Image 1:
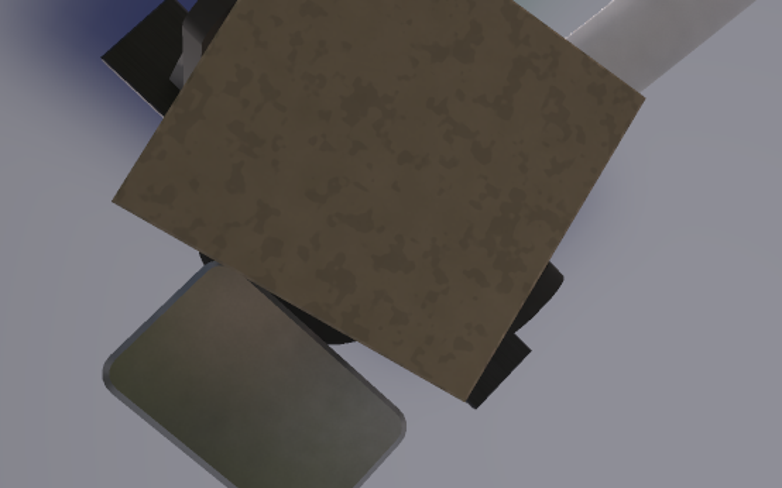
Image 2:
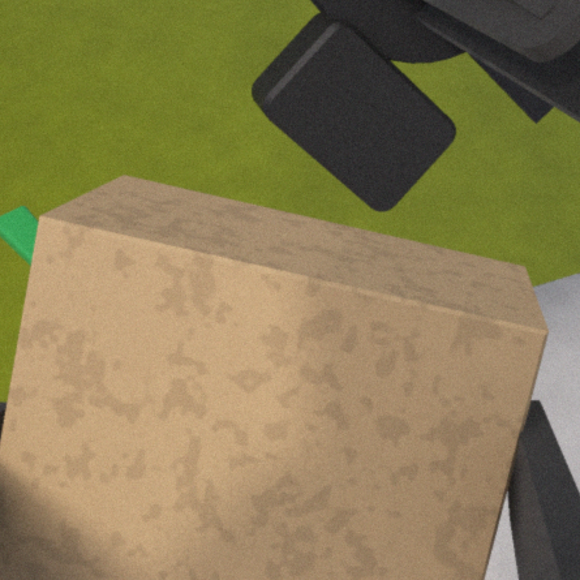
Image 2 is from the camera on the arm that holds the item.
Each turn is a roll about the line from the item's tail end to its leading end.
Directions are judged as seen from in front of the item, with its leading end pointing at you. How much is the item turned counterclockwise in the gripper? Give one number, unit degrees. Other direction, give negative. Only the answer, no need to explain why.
13
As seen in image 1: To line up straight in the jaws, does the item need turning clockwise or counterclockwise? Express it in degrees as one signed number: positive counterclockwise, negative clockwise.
-13
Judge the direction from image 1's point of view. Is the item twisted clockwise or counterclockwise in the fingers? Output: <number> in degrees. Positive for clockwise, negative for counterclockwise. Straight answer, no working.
-13
